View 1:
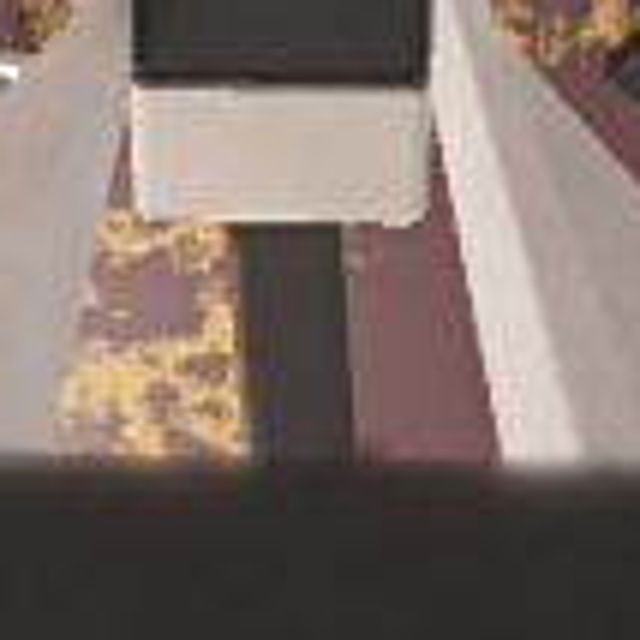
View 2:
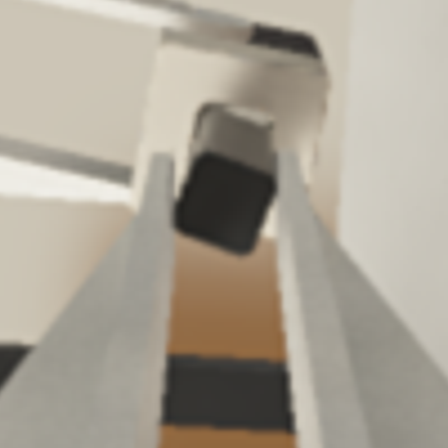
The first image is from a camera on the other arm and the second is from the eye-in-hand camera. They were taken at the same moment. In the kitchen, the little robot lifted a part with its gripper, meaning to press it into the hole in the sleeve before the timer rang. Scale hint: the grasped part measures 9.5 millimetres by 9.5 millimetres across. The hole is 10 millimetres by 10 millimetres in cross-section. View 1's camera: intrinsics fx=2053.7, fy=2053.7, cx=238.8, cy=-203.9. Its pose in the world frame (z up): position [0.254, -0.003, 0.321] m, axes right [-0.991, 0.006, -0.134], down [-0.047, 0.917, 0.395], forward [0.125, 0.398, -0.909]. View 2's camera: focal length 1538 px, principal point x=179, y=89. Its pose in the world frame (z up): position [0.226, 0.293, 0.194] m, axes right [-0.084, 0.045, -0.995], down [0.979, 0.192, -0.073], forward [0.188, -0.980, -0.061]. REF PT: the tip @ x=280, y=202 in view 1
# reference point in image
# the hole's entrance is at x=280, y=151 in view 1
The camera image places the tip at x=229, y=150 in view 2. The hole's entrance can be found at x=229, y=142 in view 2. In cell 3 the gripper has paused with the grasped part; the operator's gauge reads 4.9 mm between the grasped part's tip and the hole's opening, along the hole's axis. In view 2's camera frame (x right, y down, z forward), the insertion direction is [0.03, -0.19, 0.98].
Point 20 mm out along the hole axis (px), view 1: x=277, y=353
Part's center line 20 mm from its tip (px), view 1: x=295, y=404
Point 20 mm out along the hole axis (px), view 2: x=229, y=179
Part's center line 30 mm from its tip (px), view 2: x=225, y=189
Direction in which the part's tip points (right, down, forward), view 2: [0.05, -0.11, 0.99]
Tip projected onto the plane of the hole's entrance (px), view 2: x=229, y=142
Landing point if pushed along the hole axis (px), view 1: x=281, y=151

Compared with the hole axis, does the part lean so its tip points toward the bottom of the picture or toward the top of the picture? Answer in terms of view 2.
Down

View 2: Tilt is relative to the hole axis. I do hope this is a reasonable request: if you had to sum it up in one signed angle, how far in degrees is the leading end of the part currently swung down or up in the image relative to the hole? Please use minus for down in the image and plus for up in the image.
-5°

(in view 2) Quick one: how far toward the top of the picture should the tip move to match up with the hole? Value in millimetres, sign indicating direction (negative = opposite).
0

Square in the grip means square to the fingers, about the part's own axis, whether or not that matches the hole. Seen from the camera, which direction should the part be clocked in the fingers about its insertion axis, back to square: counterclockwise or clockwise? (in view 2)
counterclockwise

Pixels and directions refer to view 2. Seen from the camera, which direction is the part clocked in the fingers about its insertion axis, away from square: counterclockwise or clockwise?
clockwise

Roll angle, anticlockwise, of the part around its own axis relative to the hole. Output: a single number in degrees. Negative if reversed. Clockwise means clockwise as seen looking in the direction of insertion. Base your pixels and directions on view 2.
-10

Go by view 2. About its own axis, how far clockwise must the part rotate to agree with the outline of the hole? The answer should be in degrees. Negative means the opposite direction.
-10

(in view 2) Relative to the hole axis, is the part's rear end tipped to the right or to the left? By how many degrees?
Left, 1°

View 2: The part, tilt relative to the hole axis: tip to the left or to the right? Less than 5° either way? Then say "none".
none
